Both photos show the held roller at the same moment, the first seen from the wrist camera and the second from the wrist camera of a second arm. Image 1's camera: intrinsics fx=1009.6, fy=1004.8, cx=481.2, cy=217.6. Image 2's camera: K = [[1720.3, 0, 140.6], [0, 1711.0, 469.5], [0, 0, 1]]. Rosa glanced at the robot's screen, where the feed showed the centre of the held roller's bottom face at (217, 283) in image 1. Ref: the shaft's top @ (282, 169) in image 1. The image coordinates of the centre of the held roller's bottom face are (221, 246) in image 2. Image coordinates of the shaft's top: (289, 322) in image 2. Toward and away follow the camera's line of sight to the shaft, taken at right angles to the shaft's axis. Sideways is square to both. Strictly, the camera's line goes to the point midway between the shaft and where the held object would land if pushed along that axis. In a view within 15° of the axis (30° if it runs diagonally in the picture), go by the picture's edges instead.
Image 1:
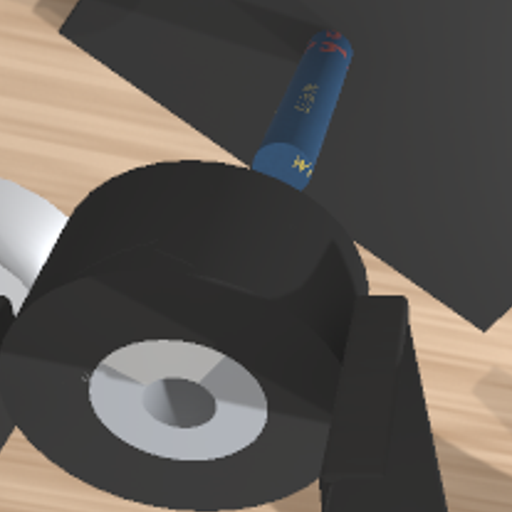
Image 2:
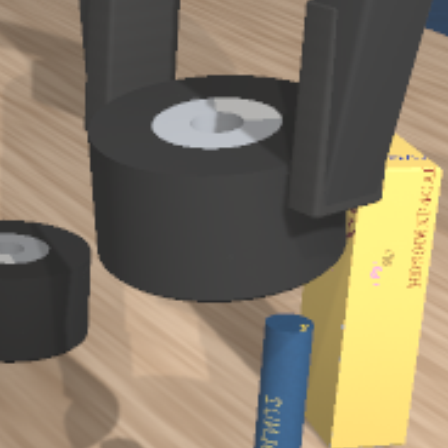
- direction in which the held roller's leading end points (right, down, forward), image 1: [-0.01, -0.60, 0.80]
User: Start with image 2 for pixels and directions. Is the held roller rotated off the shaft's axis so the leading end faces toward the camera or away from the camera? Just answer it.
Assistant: away
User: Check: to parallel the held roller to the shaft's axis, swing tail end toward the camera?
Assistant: no
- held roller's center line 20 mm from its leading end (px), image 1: (181, 396)
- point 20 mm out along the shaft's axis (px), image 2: (300, 207)
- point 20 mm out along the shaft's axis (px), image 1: (252, 240)
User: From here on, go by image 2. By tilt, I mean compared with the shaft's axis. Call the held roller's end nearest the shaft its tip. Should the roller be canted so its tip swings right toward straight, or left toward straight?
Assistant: Left
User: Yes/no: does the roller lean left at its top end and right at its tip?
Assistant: yes
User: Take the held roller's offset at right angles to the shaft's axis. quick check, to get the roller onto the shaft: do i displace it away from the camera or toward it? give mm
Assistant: away from the camera, 2.6 mm
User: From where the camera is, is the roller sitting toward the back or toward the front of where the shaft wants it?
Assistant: front
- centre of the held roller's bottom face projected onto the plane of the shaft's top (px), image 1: (238, 233)
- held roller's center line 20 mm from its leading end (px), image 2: (217, 128)
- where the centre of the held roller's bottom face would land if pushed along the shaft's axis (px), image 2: (215, 323)
